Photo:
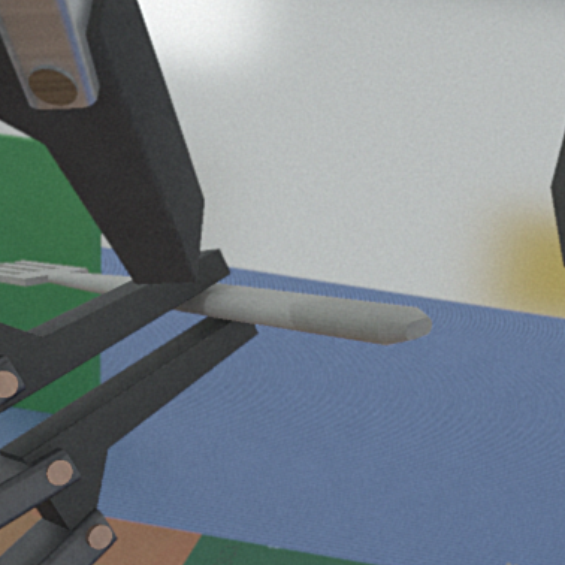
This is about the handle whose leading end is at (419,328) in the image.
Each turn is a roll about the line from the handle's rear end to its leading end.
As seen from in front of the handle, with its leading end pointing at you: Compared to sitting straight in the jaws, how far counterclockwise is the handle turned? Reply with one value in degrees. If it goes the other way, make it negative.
-18
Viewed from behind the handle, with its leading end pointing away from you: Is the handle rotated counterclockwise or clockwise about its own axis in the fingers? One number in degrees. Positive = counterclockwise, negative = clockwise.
18
